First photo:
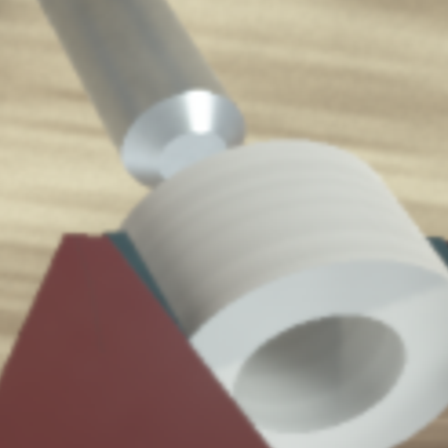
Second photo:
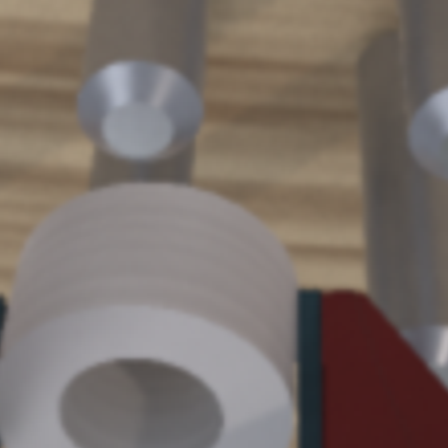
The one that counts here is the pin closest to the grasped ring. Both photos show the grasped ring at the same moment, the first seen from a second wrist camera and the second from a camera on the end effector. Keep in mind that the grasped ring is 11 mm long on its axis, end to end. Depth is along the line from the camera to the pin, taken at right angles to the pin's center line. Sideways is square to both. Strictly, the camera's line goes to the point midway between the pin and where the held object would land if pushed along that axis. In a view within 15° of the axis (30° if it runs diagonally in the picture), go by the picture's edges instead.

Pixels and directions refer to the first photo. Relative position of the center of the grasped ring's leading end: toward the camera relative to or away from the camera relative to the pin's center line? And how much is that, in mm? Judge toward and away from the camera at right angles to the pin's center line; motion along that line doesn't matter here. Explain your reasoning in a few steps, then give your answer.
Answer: The first photo: leading end at (243, 249), pin at (192, 158)
The second photo: leading end at (157, 289), pin at (137, 129)
Let g be the gap along the axis, d the offset away from the first photo's camera, and s the offset to the right in the first photo
s ≈ -0.2 mm
In the first photo it looks 6.5 mm out along the axis: 0.65 g + 0.76 d = 6.5
In the second photo it looks 9.9 mm out along the axis: 0.62 g - 0.54 d + 0.57 s = 9.9
Solving: g = 13.5 mm, d = -3.0 mm
=> Toward, 3.0 mm
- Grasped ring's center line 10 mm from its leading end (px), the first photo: (308, 359)
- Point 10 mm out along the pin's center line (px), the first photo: (243, 244)
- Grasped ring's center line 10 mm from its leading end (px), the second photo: (142, 400)
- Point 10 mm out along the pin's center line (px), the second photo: (127, 227)
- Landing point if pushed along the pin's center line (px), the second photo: (168, 155)
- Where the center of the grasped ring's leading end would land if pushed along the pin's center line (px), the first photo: (173, 131)

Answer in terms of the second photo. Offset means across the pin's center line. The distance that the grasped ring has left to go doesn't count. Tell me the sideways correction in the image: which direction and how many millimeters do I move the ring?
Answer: Left, 2.2 mm

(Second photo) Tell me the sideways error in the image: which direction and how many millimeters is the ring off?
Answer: Right, 2.2 mm
